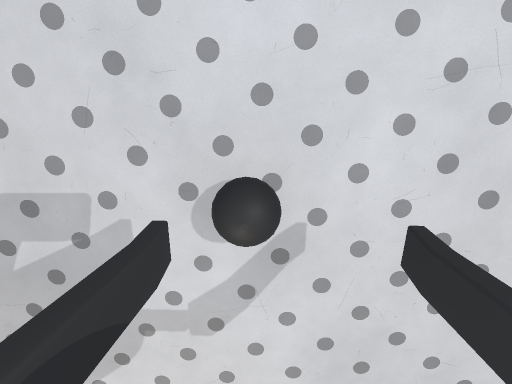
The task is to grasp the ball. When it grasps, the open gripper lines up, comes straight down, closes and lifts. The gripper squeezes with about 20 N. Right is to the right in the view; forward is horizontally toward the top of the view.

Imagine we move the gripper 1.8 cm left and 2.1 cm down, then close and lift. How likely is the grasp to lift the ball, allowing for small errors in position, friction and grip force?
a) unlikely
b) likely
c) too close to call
a

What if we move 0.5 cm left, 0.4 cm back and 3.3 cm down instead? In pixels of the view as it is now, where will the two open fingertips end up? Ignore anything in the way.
[178, 216] and [368, 220]

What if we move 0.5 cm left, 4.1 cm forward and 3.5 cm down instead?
[171, 129] and [378, 132]

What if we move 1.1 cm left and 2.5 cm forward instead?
[136, 184] and [386, 189]
